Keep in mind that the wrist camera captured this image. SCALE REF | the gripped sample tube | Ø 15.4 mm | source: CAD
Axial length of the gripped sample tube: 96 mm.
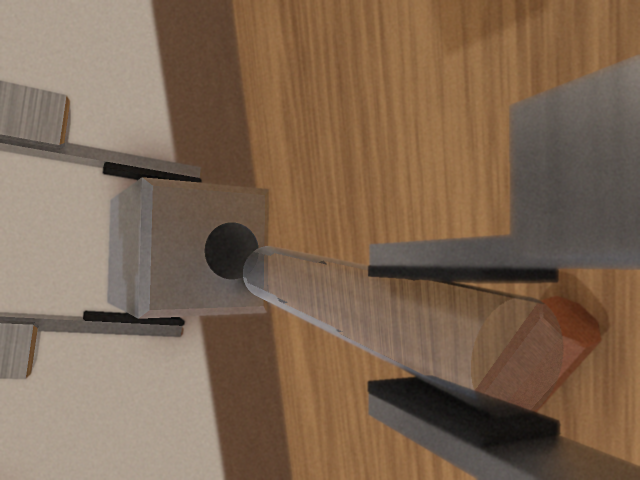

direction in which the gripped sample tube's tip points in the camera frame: [-0.42, -0.06, 0.91]
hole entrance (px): x=232, y=250
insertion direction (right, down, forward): [-0.50, 0.03, 0.86]
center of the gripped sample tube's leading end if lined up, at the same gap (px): x=238, y=250
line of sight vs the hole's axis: 21°
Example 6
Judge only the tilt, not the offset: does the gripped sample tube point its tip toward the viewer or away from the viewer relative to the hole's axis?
away
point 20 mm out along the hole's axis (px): x=259, y=249
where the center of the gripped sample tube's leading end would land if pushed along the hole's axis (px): x=260, y=271
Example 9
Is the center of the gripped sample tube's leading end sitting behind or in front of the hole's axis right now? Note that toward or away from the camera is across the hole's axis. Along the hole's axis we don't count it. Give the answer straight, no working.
behind
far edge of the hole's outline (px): x=258, y=251
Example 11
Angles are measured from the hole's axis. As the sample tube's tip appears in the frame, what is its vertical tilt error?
Tip tilted up
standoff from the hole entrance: 4.9 mm
